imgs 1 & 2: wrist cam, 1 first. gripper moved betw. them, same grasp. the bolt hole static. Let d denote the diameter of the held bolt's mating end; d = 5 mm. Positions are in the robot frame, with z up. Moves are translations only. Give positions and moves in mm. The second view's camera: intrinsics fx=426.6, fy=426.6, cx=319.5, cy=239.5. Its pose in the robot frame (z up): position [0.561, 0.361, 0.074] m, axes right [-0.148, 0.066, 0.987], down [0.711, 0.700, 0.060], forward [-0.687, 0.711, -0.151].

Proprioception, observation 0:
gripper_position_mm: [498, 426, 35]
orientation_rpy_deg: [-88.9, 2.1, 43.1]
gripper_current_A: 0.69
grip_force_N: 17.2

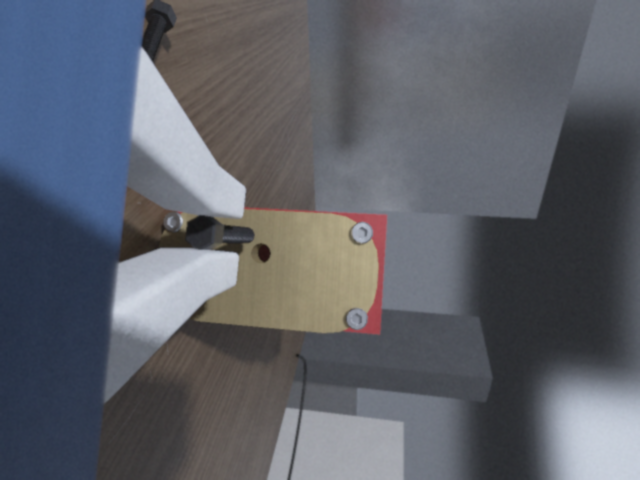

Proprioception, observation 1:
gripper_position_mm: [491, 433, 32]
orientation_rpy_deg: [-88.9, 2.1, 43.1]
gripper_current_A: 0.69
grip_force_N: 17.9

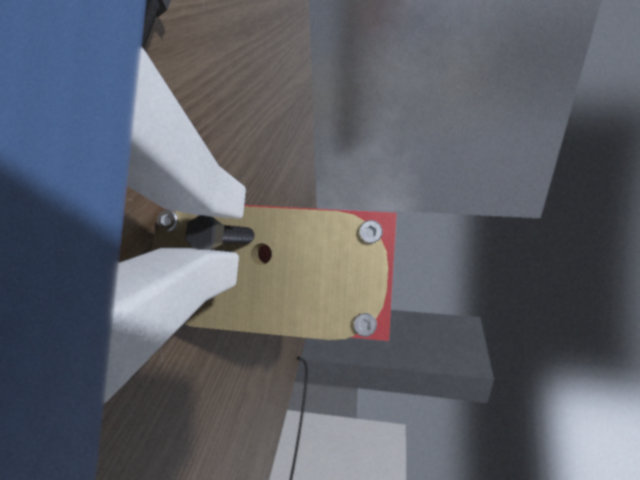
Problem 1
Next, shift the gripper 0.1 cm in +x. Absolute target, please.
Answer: [492, 433, 32]
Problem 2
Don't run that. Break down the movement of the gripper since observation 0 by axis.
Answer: [-7, 7, -3]
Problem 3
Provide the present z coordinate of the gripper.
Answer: 32
